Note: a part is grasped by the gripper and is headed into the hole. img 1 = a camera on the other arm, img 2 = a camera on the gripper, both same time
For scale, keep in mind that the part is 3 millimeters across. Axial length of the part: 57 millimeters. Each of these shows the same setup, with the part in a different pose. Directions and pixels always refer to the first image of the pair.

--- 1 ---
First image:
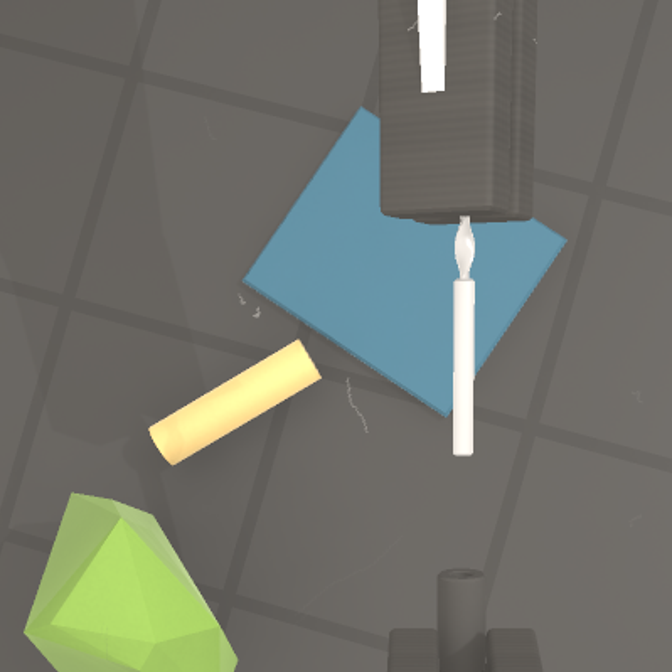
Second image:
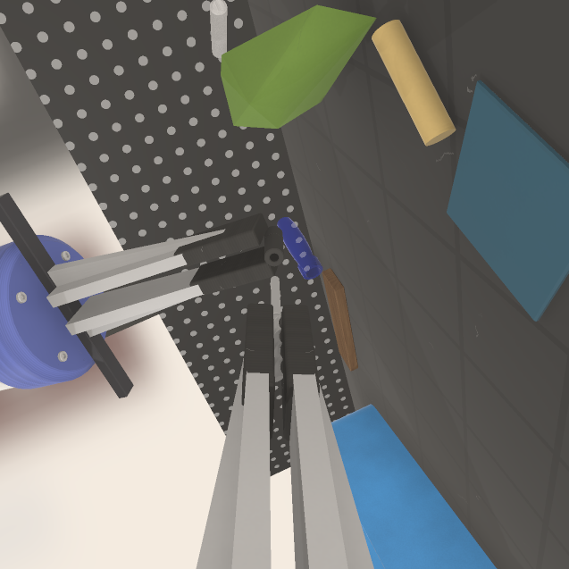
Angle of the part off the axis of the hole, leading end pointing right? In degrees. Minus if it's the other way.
0

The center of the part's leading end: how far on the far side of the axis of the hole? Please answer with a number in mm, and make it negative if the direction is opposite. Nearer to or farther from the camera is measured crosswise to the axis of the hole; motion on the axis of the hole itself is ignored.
0

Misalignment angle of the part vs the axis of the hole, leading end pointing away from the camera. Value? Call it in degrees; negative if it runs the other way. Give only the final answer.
0

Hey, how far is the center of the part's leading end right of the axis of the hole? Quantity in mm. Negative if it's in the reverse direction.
0

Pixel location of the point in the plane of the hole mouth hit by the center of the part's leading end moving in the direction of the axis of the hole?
(461, 573)

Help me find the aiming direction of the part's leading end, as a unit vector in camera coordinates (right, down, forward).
[0.00, 0.97, 0.23]

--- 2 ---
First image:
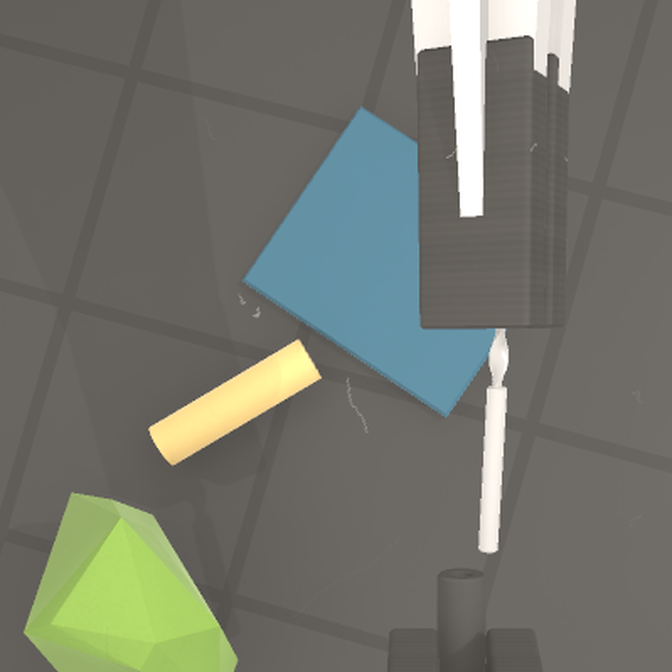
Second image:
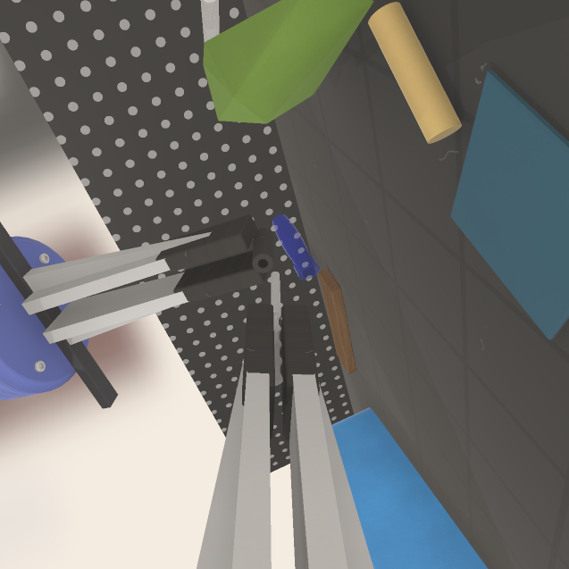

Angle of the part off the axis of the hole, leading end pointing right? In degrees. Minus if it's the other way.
-2

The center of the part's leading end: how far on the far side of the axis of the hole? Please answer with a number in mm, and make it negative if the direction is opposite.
3

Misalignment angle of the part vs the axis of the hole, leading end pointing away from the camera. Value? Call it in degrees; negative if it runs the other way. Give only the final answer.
1

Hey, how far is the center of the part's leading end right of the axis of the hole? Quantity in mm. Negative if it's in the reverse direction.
4

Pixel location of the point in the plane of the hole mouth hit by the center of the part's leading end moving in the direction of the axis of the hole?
(487, 569)

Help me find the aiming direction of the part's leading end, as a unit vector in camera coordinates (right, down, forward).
[-0.04, 0.97, 0.25]

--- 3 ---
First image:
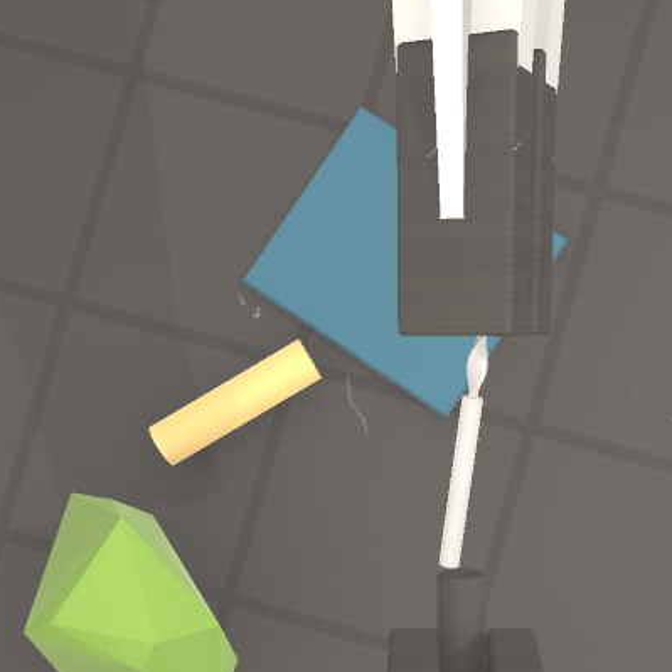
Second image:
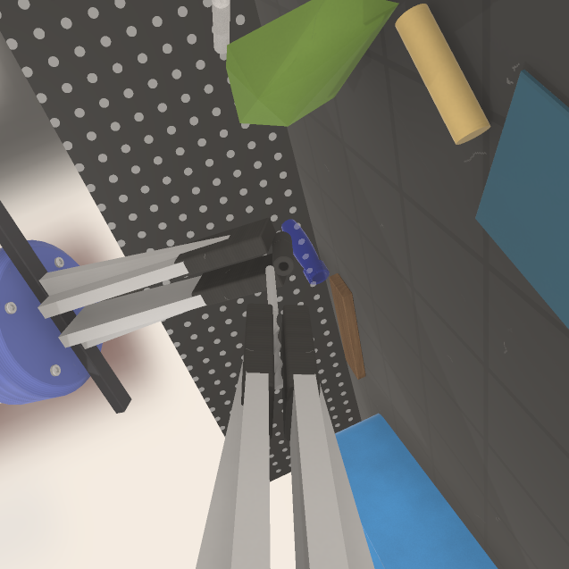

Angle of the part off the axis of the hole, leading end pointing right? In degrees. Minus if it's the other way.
-8

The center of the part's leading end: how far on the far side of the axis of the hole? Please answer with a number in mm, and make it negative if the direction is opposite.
-4

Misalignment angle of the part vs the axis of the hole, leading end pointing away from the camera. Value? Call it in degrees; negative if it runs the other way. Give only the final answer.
1

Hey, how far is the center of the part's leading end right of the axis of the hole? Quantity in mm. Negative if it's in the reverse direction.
-2

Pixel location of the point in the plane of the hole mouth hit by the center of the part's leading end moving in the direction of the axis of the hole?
(448, 580)

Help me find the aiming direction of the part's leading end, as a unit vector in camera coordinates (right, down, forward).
[-0.13, 0.96, 0.24]
